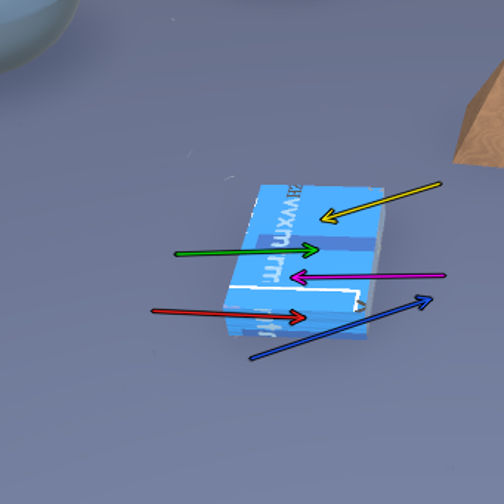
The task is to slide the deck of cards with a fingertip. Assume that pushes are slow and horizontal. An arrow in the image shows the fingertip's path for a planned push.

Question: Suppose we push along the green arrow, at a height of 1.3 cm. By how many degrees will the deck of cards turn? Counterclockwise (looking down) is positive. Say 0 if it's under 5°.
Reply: 0
